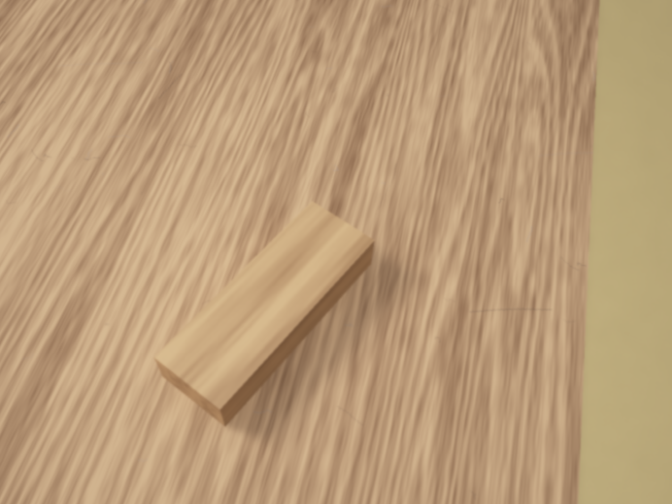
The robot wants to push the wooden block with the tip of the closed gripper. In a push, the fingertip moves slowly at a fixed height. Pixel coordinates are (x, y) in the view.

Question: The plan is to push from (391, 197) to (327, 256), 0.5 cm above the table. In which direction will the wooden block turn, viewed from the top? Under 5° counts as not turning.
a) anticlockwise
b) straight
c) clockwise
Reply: b
